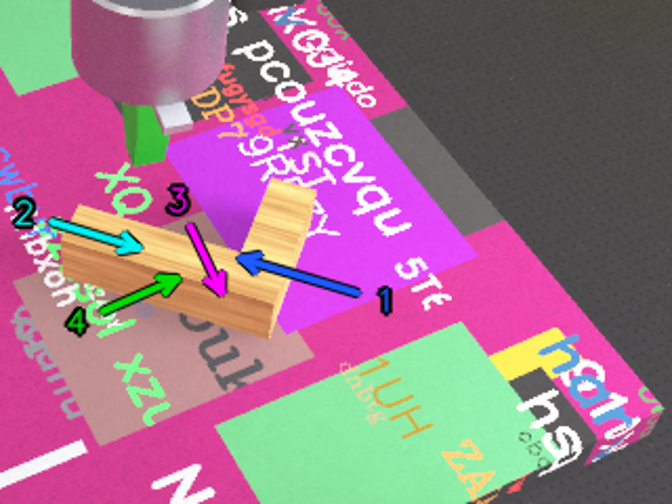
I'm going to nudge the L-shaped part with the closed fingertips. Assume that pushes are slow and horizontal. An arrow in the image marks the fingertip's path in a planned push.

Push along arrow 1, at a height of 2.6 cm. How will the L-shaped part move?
It slides along with almost no turn.
